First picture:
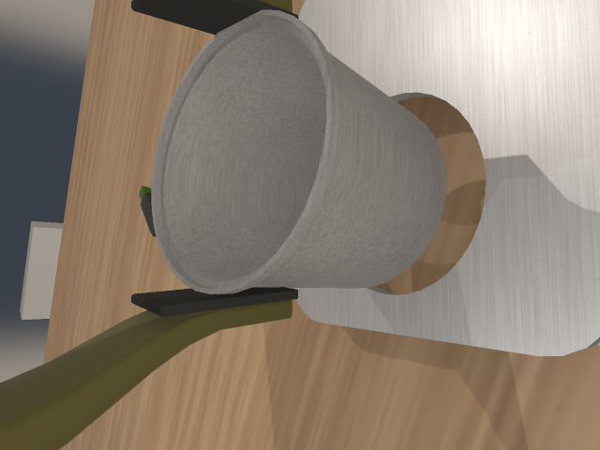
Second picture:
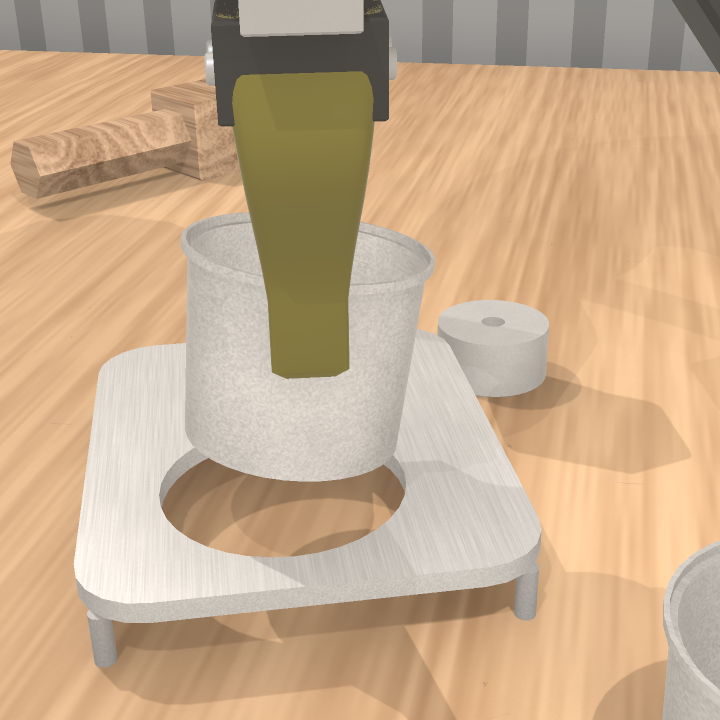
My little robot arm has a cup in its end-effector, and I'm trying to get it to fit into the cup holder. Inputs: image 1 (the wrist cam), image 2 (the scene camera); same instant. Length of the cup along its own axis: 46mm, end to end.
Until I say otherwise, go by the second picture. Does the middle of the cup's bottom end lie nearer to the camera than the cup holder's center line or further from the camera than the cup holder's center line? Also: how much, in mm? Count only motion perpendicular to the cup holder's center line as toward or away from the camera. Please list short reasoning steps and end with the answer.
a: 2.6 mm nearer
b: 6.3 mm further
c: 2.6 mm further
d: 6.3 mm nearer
The second picture: leading end at [291, 431], cup holder at [283, 483]
The first picture: leading end at [359, 195], cup holder at [390, 193]
Let g be the gap along the axis, d the offset away from the second picture's camera, and s the offset to the right in the second picture
s ≈ 2.7 mm
In the second picture it looks 12.3 mm out along the axis: 0.84 g + 0.54 d = 12.3
In the first picture it looks 2.0 mm across the axis (down is positive): -0.98 d - 0.2 s = 2.0
Solving: g = 16.3 mm, d = -2.6 mm
So: a
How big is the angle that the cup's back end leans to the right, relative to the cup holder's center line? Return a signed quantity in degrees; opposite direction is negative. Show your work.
Leading end at [291, 431]
10 mm back along its center line: [295, 393]
If it were straight, that would be at [290, 394]
The difference has a component of 5.5 px to the right
At about 4.26 px/mm, that's 5.5 / 4.26 = 1.3 mm
Its back end leans asin(1.3 / 10) = 7° that way, so its leading end points to the left
So: 7
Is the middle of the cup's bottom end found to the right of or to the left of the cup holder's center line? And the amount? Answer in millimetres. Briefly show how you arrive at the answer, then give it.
Leading end at [291, 431], cup holder at [283, 483]
Gap along the axis ≈ 16.2 mm
Pushed straight in, it lands at [294, 488]
Its miss has a component of 11.0 px to the right
Scale that way ≈ 4.07 px/mm
Offset = 11.0 / 4.07 = 2.7 mm
So: right, 2.7 mm
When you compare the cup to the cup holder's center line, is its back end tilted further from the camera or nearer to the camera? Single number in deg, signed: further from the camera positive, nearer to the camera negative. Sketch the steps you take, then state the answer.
If it were straight, the cup would be seen about 60° from end-on
It's seen about 65° from end-on
Its back end leans 65 - 60 = 5° further from the camera, so its leading end points nearer to the camera
So: 5
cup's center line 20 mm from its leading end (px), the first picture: [310, 179]
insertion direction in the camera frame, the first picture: [0.78, 0.07, 0.62]
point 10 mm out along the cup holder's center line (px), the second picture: [281, 448]
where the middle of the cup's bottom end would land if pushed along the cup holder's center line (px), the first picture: [397, 201]
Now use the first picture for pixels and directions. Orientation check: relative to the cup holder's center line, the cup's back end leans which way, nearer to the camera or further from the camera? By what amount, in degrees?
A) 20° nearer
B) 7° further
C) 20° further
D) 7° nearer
D
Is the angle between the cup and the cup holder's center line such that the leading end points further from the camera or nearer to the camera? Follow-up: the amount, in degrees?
further, 7°
